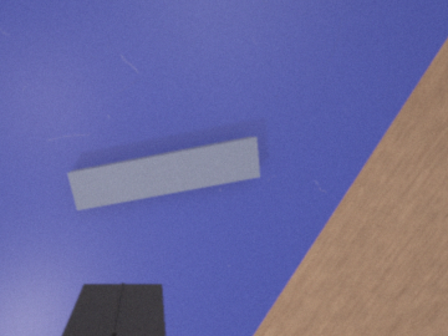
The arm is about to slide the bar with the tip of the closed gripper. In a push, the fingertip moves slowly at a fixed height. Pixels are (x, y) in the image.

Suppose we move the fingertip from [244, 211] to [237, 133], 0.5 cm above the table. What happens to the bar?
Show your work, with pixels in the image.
In the image, it goes mostly up.
The center of mass is at [163, 173].
The push's line passes right of the center of mass.
Pushing up, right of the center of mass, turns it counterclockwise.
Answer: It slides, and turns counterclockwise by about 25° (seen from above).
